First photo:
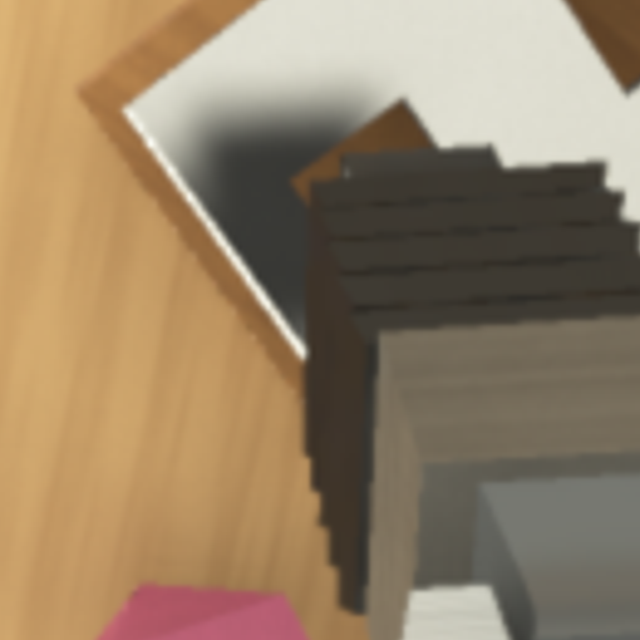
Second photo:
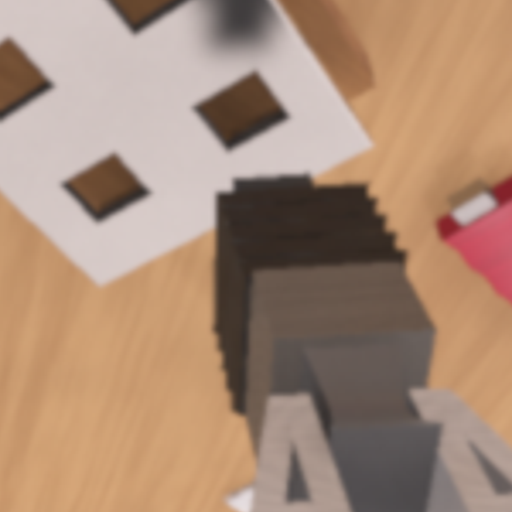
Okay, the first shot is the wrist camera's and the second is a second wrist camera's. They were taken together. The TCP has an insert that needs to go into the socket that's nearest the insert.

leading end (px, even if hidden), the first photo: (411, 215)
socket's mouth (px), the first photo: (385, 193)
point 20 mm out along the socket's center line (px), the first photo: (427, 215)
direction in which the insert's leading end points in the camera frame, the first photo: [0.03, -0.59, 0.81]
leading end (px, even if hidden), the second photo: (268, 209)
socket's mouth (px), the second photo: (241, 112)
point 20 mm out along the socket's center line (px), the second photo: (252, 189)
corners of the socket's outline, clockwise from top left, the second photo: (190, 107), (256, 68), (291, 117), (227, 152)
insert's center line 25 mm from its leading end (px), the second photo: (295, 281)
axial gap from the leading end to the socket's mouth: 24.3 mm
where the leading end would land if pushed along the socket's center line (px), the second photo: (254, 114)
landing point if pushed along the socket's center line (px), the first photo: (361, 188)

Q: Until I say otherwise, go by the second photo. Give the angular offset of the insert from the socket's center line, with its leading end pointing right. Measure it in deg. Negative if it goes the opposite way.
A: -5

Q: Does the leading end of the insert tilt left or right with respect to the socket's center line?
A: left

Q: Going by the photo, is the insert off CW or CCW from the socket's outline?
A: It's off 34° CW.

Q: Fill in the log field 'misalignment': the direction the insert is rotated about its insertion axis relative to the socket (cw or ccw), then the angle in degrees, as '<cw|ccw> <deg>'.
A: cw 34

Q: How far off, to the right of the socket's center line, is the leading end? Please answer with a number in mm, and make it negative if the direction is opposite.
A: 2.1

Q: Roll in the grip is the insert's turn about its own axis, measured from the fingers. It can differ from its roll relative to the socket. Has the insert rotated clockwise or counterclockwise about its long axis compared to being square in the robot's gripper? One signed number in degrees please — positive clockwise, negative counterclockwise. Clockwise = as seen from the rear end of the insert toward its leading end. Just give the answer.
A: -1

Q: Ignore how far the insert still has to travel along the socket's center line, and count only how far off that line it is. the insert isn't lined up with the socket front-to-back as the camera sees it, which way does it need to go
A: forward, toward the camera

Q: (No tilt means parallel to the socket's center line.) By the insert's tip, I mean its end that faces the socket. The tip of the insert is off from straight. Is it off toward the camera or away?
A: away

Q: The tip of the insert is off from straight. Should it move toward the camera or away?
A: toward

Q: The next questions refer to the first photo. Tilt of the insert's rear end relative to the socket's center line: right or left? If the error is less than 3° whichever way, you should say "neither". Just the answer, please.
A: neither

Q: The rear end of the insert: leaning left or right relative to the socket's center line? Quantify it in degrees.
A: 0°

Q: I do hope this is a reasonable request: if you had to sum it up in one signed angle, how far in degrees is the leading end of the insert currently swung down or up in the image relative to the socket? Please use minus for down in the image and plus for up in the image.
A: +18°

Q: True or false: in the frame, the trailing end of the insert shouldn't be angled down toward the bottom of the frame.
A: True

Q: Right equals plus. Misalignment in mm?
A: -2.3 mm
